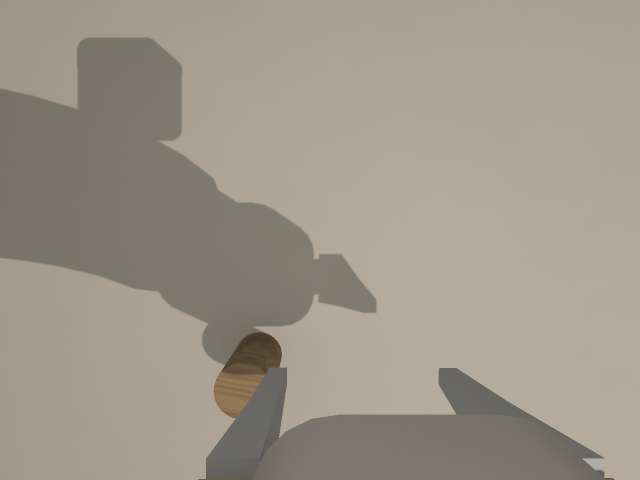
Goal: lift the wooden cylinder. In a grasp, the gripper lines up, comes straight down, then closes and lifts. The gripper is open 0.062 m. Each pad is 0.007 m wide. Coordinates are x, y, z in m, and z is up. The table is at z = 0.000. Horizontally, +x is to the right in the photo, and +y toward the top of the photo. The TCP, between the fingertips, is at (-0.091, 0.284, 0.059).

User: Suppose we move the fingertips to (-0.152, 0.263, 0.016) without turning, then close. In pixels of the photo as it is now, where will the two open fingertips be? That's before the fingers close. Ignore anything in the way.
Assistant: (180, 377) and (295, 377)

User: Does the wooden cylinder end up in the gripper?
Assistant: Yes.

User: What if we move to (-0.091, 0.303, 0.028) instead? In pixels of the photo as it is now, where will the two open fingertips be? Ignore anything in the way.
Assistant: (292, 310) and (416, 310)

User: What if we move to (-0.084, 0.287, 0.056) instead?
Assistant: (303, 366) and (451, 366)

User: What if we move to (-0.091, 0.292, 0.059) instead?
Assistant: (286, 358) and (438, 358)

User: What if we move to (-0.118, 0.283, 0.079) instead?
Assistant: (203, 405) and (381, 405)
